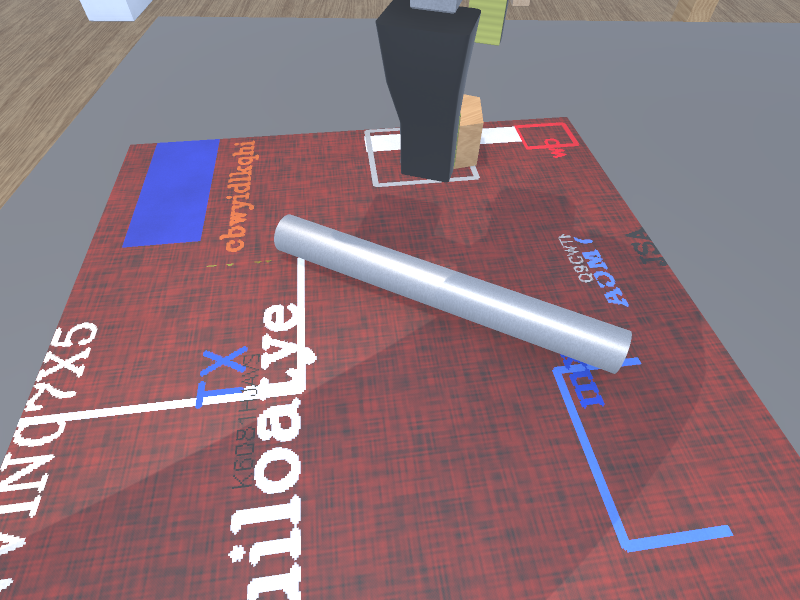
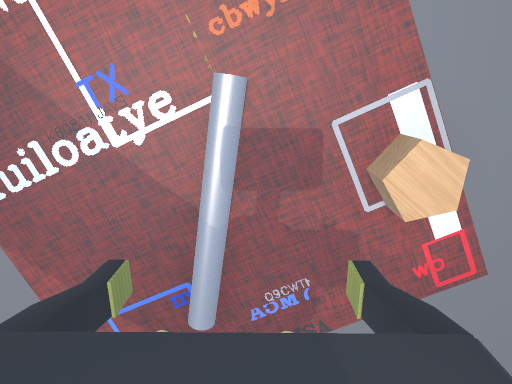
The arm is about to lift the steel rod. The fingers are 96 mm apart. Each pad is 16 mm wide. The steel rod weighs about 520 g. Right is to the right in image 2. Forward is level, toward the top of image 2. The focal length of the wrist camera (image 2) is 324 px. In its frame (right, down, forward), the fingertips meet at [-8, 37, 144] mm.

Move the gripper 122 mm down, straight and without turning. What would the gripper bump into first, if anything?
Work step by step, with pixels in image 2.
Path of the gripper's tip: [238, 276] to [248, 195]
Height above the table: 102 mm to -20 mm
After 102 mm, a finger hits the table at [182, 193].
Answer: The table
